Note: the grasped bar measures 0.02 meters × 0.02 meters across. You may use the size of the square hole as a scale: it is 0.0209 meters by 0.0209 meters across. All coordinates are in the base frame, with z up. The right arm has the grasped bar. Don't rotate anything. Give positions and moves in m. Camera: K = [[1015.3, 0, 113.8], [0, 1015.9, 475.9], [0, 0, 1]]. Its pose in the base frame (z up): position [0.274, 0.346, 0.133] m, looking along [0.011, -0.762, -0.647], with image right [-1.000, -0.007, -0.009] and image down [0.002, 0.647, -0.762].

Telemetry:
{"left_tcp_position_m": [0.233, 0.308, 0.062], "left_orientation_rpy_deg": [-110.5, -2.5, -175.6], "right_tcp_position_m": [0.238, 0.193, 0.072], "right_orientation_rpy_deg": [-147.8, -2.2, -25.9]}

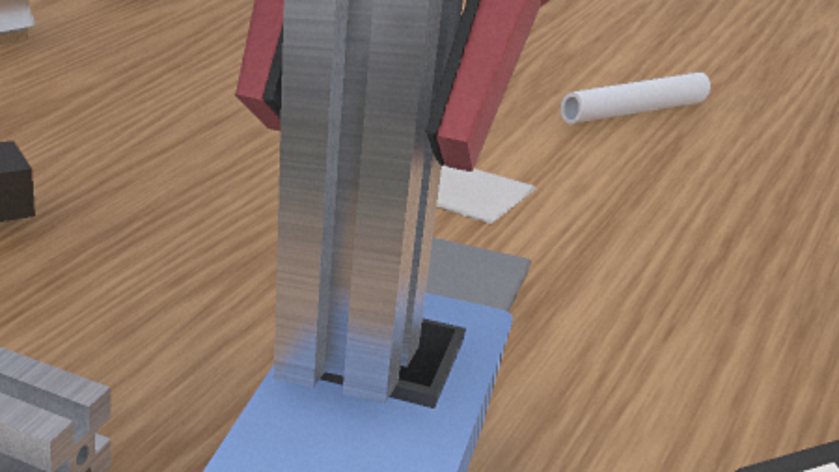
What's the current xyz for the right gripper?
[0.238, 0.193, 0.072]
